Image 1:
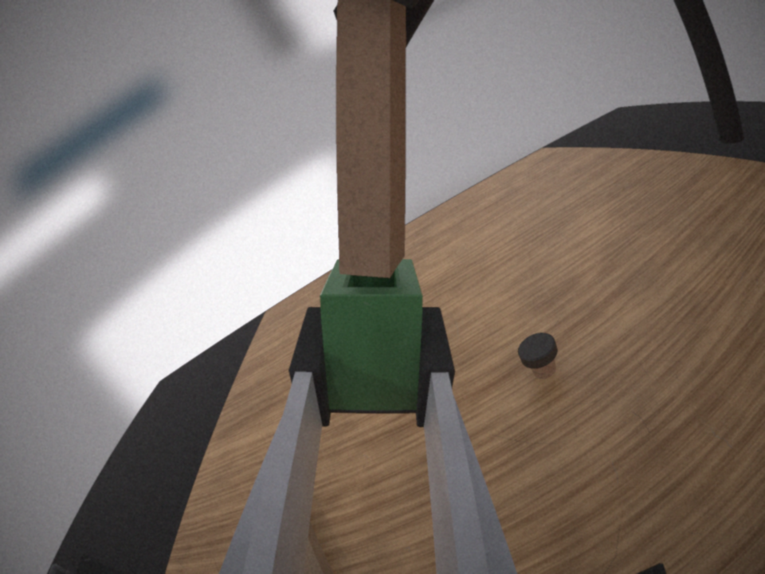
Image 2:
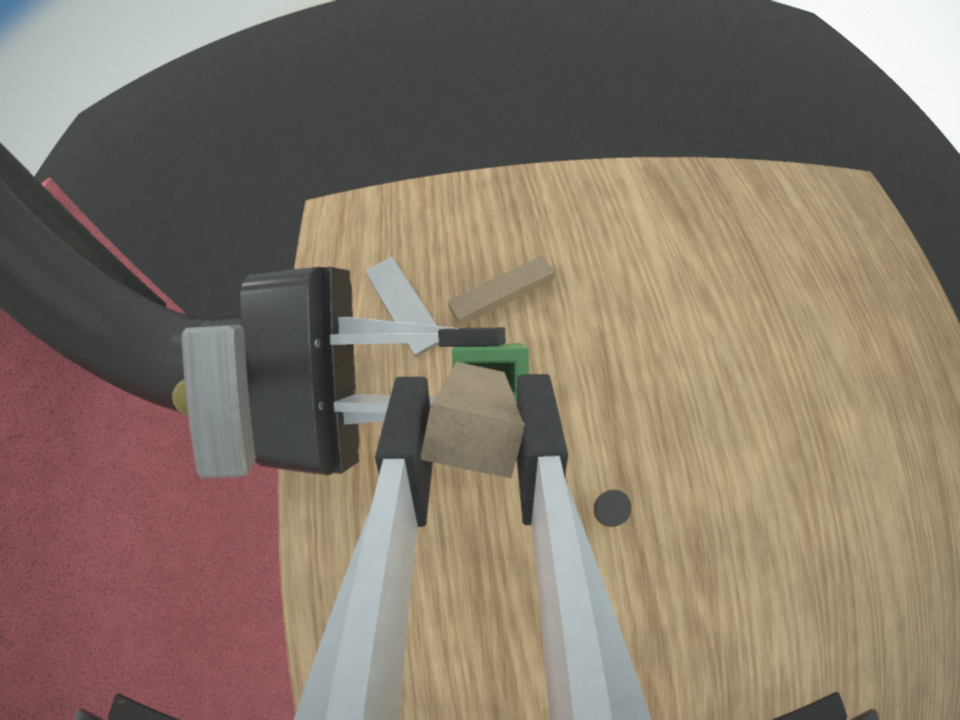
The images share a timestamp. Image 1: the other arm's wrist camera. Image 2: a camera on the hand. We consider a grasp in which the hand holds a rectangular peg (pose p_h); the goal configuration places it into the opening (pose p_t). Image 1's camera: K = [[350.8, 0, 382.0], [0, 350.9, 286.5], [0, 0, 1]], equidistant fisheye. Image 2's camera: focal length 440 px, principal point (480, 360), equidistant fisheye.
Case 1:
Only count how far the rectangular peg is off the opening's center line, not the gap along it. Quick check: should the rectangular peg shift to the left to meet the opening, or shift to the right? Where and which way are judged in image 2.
It should shift to the right.
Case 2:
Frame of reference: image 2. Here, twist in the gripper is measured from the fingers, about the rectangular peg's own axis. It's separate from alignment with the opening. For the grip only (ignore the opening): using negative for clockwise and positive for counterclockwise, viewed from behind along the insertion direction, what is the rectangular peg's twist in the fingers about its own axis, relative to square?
-14°
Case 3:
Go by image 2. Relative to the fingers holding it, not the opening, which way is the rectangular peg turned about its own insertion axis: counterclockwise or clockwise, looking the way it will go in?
Clockwise
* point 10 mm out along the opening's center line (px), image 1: (372, 242)
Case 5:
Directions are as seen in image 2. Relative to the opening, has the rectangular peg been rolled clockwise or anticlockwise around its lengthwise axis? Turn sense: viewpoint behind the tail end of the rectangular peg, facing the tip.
clockwise
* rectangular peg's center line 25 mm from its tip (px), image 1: (374, 176)
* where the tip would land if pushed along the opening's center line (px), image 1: (374, 280)
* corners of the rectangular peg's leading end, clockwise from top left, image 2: (456, 361), (504, 372), (497, 401), (450, 391)
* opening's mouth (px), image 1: (372, 273)
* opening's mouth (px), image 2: (490, 378)
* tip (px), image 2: (477, 381)
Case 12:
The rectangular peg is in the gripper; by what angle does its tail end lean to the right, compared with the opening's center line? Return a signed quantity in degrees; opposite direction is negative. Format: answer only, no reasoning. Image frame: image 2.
0
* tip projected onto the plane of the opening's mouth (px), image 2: (477, 380)
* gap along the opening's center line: 4.9 mm
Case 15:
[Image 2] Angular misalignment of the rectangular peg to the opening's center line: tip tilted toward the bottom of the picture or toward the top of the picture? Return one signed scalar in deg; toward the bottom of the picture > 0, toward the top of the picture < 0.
0
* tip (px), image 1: (374, 264)
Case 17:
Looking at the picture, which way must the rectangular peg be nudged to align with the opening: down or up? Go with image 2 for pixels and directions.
Up
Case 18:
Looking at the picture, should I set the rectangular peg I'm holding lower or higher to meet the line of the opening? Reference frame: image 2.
higher
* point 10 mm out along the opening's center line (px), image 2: (491, 381)
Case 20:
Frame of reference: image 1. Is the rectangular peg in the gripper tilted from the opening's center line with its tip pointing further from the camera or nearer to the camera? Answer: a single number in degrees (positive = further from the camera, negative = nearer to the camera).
0
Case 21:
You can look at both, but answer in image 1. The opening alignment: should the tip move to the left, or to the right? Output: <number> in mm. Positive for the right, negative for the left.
-0.6
